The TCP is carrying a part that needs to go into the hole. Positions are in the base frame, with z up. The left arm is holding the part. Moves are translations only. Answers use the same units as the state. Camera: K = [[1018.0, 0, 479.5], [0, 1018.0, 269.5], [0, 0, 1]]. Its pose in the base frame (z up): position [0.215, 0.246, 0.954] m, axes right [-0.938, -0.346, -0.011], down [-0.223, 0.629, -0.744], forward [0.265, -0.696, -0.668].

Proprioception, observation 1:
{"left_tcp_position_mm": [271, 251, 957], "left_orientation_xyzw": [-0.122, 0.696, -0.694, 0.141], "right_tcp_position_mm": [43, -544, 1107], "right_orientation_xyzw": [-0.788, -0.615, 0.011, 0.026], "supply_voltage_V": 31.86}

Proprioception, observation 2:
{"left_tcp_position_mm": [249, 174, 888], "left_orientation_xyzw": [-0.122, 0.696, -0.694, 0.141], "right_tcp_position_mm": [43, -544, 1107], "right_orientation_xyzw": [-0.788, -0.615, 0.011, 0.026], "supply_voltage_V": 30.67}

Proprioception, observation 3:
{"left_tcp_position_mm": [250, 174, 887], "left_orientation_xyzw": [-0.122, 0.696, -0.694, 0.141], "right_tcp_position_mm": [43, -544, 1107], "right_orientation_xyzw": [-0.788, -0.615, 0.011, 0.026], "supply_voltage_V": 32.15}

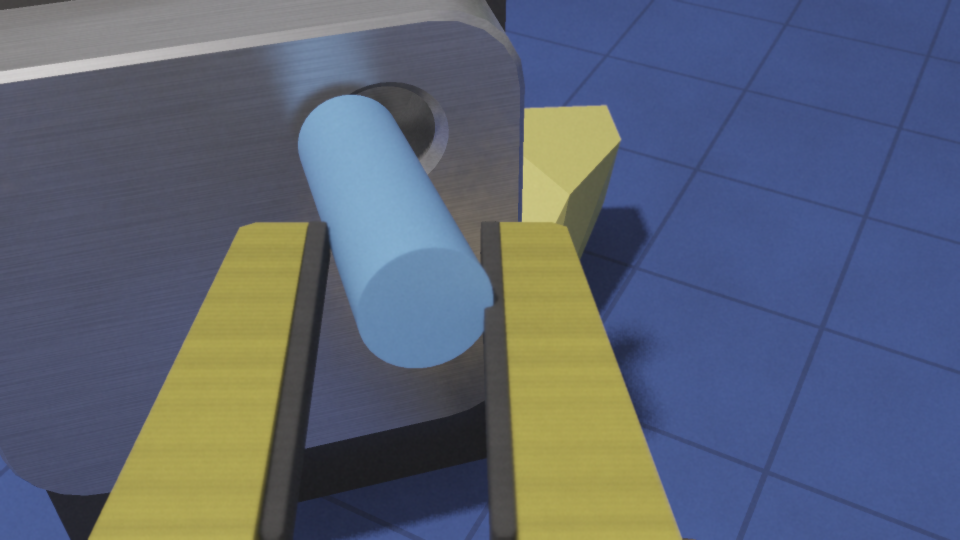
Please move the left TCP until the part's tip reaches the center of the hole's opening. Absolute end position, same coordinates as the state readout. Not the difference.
[248, 169, 885]

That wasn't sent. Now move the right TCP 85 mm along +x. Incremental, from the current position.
[85, 0, 0]
